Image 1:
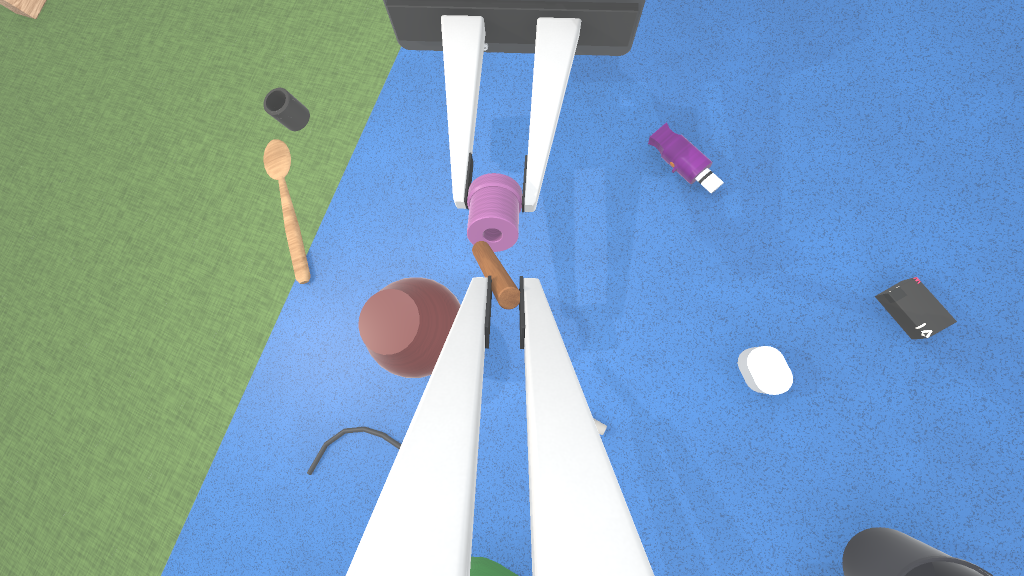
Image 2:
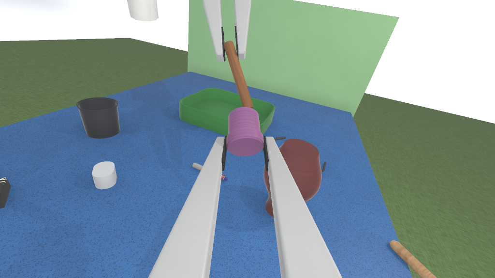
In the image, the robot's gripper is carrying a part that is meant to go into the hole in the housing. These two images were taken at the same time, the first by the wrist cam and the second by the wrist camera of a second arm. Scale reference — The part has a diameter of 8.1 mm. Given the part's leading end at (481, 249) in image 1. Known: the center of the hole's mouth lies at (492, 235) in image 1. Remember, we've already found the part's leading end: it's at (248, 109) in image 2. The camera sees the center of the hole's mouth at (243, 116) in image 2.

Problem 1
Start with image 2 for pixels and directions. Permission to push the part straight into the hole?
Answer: Not yet. Tilt the part's back end 13 degrees to the right and 33 degrees away from the viewer, pivoting on its tip. Move the part 4.7 mm to the left and 0.6 mm toward the viewer. Then slide it straight in.
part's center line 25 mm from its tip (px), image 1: (491, 268)
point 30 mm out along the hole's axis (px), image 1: (488, 289)
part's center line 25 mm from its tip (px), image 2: (239, 79)
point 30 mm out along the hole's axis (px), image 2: (241, 89)
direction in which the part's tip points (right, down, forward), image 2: [0.30, 0.95, -0.02]
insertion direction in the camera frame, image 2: [0.05, 0.83, -0.55]
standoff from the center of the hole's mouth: 8.1 mm
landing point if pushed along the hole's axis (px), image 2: (249, 116)
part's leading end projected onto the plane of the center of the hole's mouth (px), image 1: (482, 235)
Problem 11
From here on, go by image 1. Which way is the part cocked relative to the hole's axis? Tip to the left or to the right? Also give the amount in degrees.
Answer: left, 12 degrees
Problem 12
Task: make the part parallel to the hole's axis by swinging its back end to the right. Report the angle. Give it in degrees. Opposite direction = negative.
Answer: -12
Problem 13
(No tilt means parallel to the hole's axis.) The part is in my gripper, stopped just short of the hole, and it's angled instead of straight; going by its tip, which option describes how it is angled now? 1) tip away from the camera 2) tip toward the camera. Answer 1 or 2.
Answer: 1
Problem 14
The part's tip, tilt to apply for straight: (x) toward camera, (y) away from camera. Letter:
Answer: x
